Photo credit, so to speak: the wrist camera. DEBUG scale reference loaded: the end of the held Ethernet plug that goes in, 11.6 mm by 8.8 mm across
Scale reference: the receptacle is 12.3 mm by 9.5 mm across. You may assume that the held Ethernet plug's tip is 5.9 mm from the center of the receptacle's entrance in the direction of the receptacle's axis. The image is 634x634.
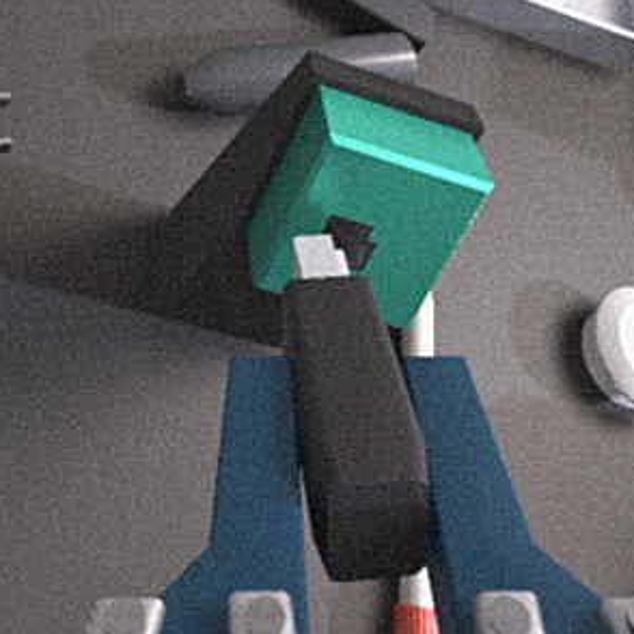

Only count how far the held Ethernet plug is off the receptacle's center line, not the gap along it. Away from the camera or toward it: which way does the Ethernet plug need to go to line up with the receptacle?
away

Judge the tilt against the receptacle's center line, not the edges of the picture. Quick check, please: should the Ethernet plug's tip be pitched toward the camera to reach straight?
Yes

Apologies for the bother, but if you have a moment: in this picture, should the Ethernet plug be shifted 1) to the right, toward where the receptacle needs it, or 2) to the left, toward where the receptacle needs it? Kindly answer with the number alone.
1

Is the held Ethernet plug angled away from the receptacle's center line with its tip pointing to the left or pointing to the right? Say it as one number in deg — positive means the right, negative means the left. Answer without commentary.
-3

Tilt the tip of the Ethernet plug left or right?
Right

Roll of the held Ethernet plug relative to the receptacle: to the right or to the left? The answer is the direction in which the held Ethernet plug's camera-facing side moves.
left

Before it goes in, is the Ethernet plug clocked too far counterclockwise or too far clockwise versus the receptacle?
counterclockwise

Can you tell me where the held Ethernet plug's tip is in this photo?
(311, 262)

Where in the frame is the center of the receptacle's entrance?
(337, 248)

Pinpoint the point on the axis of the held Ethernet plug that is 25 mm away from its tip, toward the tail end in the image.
(336, 364)

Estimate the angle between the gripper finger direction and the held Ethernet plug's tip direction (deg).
6°

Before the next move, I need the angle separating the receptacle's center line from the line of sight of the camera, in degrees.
42°

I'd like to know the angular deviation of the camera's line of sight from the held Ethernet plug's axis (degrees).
37°

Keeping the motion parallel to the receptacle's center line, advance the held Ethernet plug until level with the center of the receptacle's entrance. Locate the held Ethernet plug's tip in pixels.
(307, 240)
